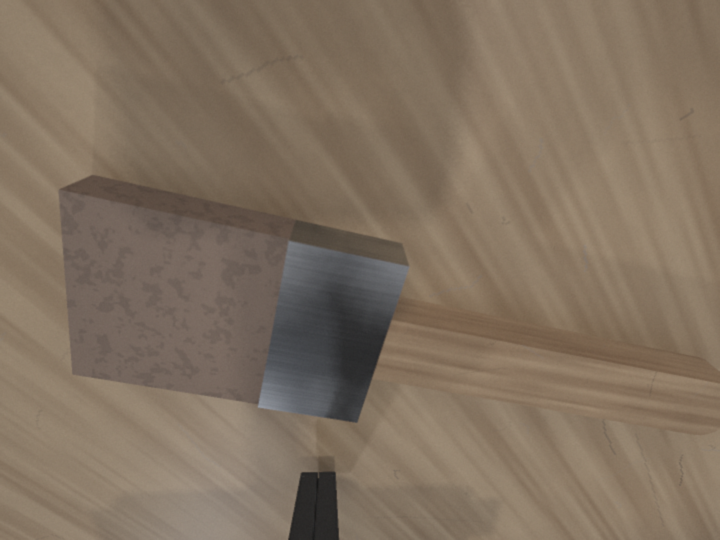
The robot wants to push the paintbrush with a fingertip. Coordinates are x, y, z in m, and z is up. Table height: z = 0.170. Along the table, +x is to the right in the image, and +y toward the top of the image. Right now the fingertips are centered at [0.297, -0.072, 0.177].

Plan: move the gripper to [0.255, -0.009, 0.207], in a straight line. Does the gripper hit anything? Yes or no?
No

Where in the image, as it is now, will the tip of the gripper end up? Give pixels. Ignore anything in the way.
[59, 428]

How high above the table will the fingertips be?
0.037 m
